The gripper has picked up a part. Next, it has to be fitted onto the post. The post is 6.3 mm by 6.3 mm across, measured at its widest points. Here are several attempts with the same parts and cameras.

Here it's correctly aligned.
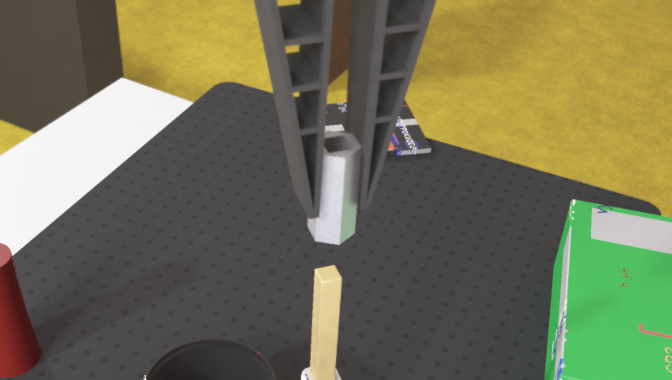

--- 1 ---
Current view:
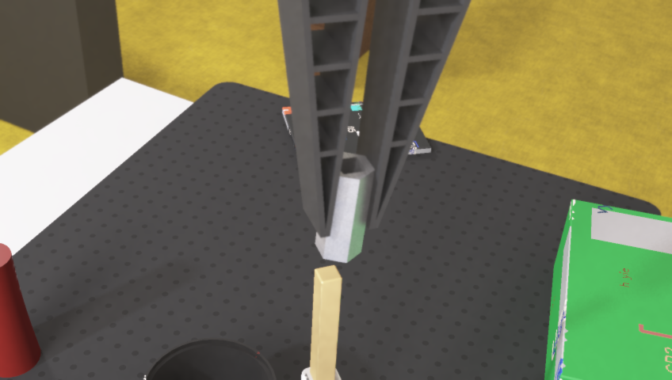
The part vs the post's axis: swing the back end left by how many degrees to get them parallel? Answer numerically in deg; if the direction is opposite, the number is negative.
3.4
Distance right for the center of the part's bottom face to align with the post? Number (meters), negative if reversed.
-0.0023
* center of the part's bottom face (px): x=337, y=248
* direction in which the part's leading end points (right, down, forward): [-0.11, 0.80, 0.59]
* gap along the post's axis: 0.0082 m

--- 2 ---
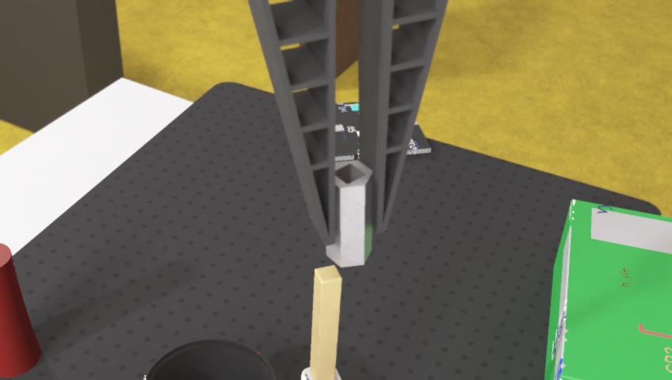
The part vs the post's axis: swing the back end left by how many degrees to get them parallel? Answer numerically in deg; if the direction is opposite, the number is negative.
-3.3
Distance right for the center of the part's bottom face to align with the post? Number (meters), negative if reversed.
-0.0055
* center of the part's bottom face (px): x=349, y=253
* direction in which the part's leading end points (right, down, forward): [0.01, 0.78, 0.62]
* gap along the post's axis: 0.0040 m

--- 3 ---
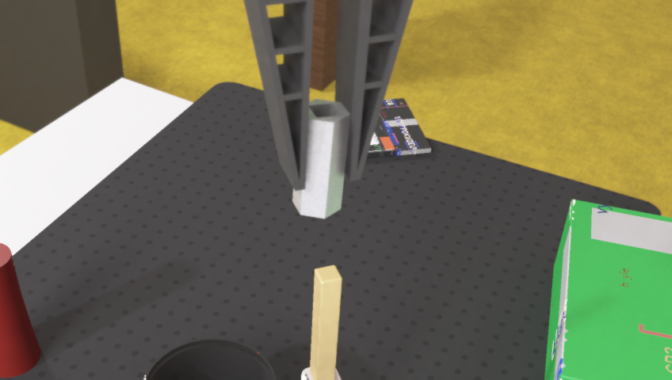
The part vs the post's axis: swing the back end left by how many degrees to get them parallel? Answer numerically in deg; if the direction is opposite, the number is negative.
1.8
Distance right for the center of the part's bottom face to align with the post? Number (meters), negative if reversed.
0.0043
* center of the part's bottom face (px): x=316, y=205
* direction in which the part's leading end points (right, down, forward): [-0.08, 0.84, 0.54]
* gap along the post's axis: 0.0252 m

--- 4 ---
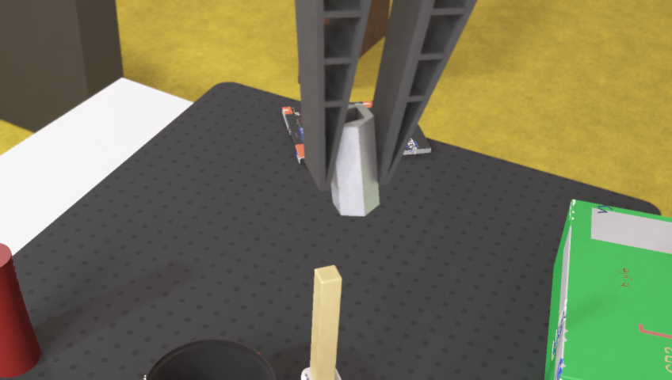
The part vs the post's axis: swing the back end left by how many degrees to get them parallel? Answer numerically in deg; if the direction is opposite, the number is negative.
-7.5
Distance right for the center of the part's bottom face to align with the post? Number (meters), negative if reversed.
-0.0064
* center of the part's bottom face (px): x=356, y=204
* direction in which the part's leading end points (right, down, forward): [0.08, 0.81, 0.58]
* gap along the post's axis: 0.0197 m

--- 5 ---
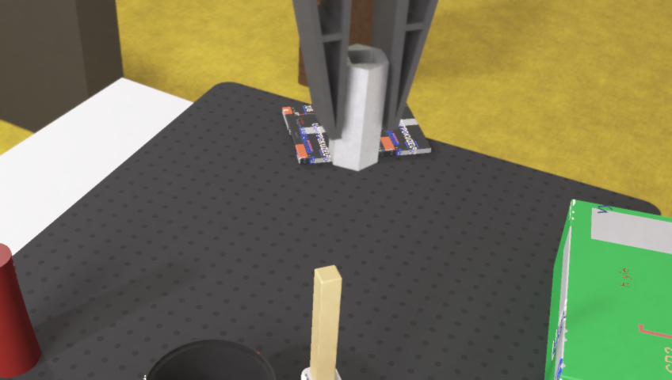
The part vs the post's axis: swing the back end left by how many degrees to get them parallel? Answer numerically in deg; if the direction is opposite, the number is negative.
1.1
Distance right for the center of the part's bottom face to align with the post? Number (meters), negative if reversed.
-0.0044
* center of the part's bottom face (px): x=352, y=156
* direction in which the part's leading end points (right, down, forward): [-0.07, 0.80, 0.59]
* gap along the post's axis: 0.0421 m

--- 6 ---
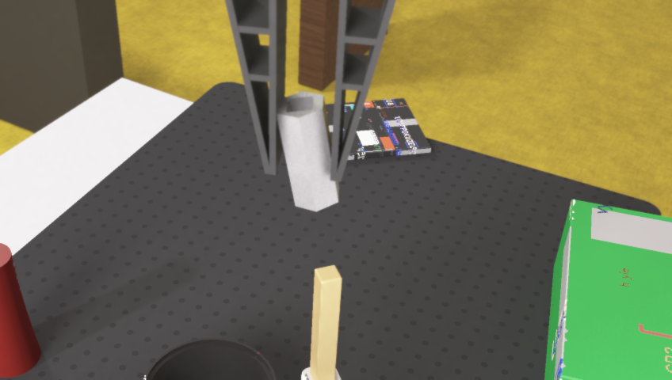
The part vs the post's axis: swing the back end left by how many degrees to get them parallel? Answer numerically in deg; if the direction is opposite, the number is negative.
-10.8
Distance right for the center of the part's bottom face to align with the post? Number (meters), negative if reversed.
0.0041
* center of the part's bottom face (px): x=317, y=197
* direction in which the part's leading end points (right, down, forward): [0.14, 0.81, 0.58]
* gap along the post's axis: 0.0281 m

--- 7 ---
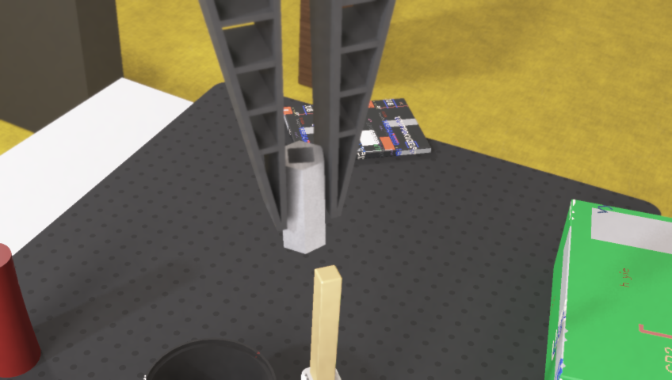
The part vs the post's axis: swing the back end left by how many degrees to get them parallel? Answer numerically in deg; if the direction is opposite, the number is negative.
-3.1
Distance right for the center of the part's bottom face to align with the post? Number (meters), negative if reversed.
0.0074
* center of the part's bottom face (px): x=303, y=238
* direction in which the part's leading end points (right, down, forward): [0.00, 0.78, 0.62]
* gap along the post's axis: 0.0120 m
